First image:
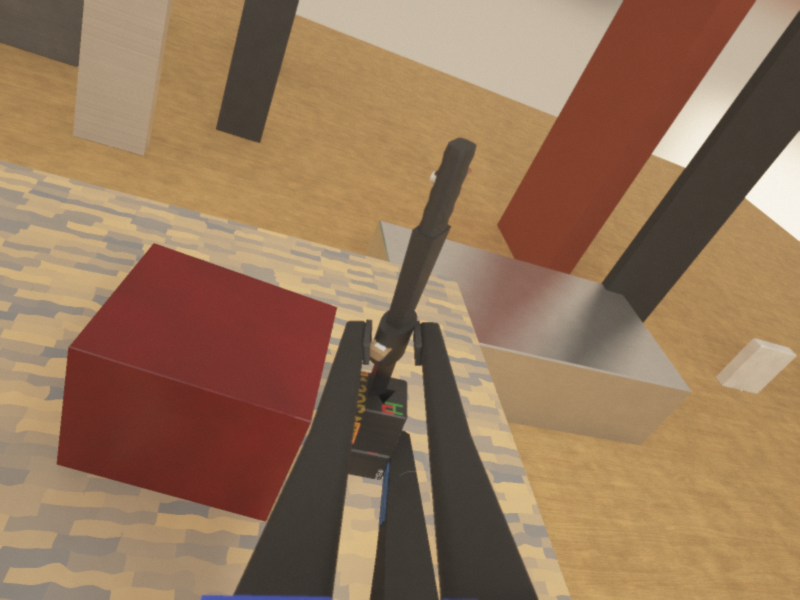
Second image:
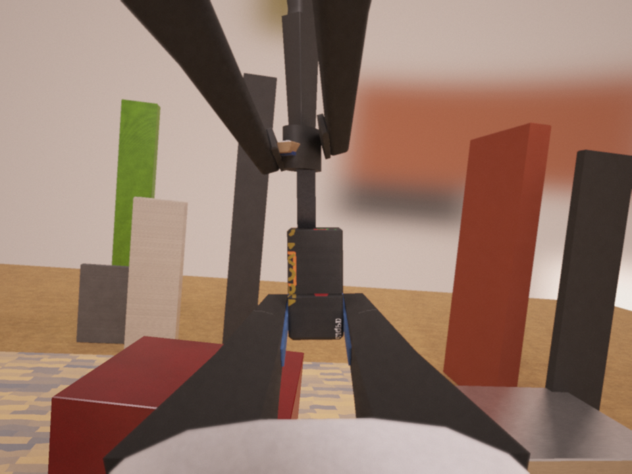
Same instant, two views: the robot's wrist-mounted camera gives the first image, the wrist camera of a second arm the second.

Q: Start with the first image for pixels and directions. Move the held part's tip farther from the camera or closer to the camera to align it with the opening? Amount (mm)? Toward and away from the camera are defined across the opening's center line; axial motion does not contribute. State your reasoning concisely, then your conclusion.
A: The first image: tip at [373, 391], opening at [383, 393]
The second image: tip at [303, 228], opening at [314, 228]
Let g be the gap along the axis, d the offset away from the first image's camera, and s the offset to the right in the first image
s ≈ -3.4 mm
In the first image it looks -0.5 mm out along the axis: 0.74 g + 0.68 d + 0.01 s = -0.5
In the second image it looks 0.1 mm out along the axis: 1.0 g + 0.04 d - 0.01 s = 0.1
Solving: g = 0.1 mm, d = -0.8 mm
So: 0.8 mm farther
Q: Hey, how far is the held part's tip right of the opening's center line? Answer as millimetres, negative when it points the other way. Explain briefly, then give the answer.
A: Tip at [373, 391], opening at [383, 393]
Gap along the axis ≈ 0.2 mm
Pushed straight in, it lands at [373, 391]
Its miss has a component of 10.5 px left
Scale that way ≈ 3.13 px/mm
Offset = 10.5 / 3.13 = 3.4 mm
So: -3.4
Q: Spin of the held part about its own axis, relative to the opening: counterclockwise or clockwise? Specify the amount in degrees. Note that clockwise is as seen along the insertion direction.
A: 28° clockwise
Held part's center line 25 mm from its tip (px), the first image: [394, 331]
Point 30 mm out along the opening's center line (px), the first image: [410, 321]
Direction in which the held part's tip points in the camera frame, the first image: [-0.28, 0.79, 0.55]
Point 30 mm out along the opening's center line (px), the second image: [313, 128]
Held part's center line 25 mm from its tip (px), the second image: [302, 145]
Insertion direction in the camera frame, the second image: [0.01, 1.00, 0.07]
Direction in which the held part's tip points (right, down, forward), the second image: [0.01, 1.00, 0.07]
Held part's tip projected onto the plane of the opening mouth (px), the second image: [303, 228]
